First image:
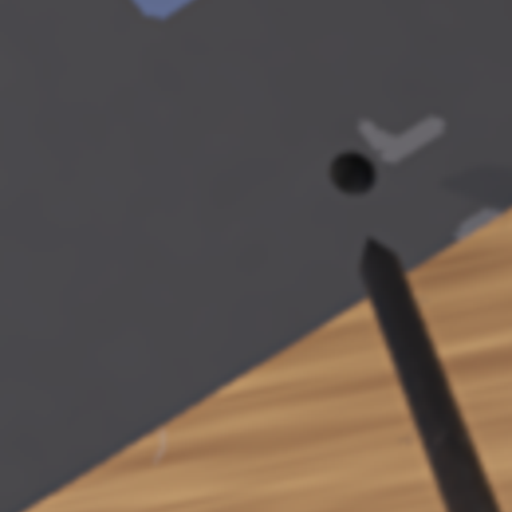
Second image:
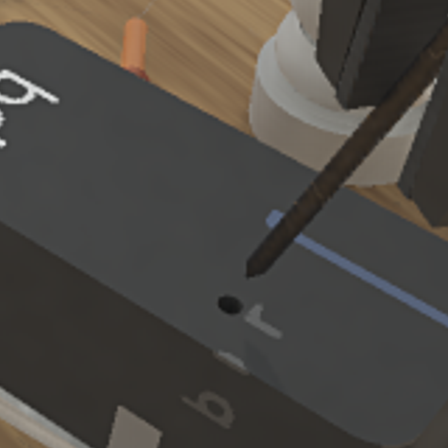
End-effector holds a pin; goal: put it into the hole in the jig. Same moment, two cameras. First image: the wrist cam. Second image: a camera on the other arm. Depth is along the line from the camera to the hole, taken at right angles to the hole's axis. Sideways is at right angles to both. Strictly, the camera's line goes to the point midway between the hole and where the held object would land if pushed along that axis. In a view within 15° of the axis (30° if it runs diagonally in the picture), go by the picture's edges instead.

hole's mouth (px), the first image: [353, 173]
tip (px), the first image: [369, 239]
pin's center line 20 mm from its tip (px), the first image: [429, 396]
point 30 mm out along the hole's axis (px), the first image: [240, 392]
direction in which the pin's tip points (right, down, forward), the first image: [-0.33, -0.40, 0.86]
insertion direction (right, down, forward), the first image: [0.02, -0.38, 0.92]
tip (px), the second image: [247, 276]
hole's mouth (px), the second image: [230, 305]
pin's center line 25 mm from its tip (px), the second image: [320, 191]
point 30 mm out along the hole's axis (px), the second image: [284, 130]
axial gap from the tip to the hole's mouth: 8.4 mm
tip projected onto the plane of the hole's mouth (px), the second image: [232, 322]
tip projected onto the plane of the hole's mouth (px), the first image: [394, 186]
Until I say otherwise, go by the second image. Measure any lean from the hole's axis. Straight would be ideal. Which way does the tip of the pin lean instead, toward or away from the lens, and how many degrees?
Away from the lens, 18°
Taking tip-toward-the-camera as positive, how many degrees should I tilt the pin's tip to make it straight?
18 degrees
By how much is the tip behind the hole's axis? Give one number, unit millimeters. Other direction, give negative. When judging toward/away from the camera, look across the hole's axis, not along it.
-2.7
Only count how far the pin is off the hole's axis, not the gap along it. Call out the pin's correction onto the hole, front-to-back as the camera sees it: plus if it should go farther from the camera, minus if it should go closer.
+2.7 mm
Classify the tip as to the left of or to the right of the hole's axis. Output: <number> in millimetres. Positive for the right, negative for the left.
+0.9
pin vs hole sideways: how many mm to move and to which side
0.9 mm, left
